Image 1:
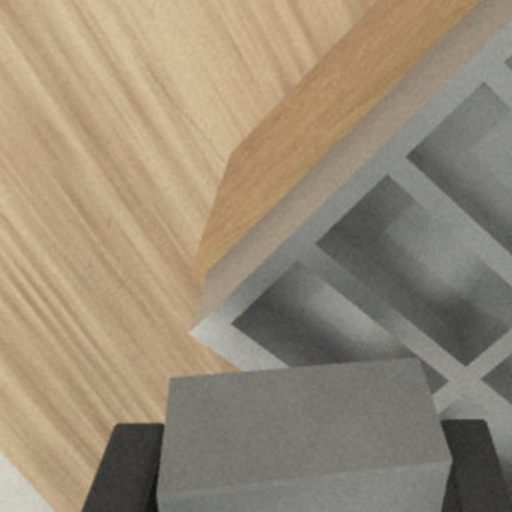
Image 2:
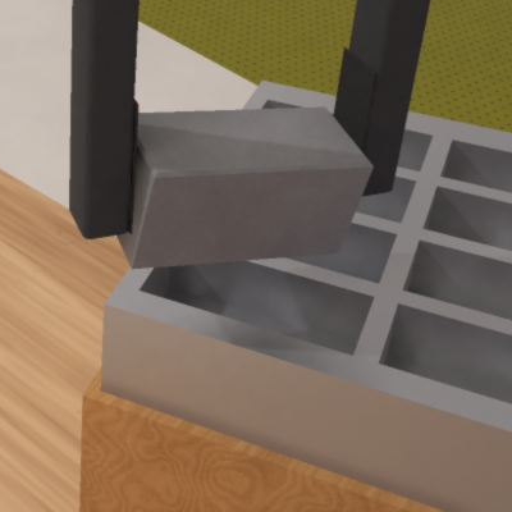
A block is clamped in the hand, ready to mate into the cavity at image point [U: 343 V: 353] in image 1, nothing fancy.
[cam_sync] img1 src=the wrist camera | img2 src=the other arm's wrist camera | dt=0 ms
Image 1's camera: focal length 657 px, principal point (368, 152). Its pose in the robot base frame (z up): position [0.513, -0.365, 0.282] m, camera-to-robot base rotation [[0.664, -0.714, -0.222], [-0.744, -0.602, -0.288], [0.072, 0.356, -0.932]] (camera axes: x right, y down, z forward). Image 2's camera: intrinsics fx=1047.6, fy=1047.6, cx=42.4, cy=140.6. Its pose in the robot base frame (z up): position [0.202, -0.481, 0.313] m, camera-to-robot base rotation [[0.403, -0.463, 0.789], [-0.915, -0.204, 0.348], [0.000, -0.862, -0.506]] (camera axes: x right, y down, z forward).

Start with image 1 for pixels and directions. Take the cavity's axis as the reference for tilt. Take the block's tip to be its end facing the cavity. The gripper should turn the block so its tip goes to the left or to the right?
So the tip goes to the right.

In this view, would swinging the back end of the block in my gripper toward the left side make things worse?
No
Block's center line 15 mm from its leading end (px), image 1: (303, 457)
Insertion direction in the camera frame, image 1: [-0.07, -0.36, 0.93]
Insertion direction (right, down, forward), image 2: [0.00, 0.86, 0.51]

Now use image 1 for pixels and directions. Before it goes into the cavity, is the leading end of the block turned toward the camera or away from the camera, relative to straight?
toward

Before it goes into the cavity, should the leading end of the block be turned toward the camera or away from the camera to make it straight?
away
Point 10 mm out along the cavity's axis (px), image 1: (345, 378)

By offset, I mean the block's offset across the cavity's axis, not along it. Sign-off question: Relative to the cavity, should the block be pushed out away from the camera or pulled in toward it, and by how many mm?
Out away from the camera, 3 mm
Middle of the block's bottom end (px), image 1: (297, 403)

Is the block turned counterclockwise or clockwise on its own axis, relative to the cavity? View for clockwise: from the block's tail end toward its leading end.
Counterclockwise

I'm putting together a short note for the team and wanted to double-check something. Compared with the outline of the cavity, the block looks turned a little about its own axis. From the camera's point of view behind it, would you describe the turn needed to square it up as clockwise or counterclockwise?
Clockwise

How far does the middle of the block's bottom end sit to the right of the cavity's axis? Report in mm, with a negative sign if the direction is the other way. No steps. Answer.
-12

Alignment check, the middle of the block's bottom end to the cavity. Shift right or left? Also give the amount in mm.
12 mm right
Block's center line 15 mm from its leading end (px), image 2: (232, 184)
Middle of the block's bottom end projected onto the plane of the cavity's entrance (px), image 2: (211, 295)
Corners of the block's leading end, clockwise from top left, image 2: (104, 206), (293, 195), (333, 253), (133, 269)
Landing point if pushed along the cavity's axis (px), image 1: (299, 346)
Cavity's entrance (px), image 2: (256, 293)
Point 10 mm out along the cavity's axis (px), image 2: (259, 263)
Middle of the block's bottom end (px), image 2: (218, 230)
